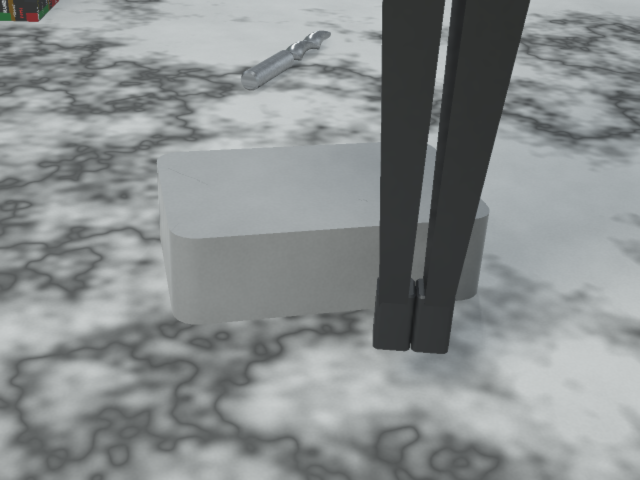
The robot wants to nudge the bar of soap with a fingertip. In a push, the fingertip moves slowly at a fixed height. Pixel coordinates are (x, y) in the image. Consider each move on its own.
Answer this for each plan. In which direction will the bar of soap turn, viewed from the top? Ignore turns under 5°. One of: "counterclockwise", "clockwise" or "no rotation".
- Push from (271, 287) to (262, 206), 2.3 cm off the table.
clockwise
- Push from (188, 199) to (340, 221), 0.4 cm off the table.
clockwise
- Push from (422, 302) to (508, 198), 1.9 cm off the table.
counterclockwise
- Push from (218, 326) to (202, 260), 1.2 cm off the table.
clockwise
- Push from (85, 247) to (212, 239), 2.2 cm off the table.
counterclockwise
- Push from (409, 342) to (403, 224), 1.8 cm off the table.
counterclockwise
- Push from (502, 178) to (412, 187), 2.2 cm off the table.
no rotation
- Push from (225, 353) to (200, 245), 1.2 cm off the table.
clockwise
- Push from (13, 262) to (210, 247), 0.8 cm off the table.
no rotation
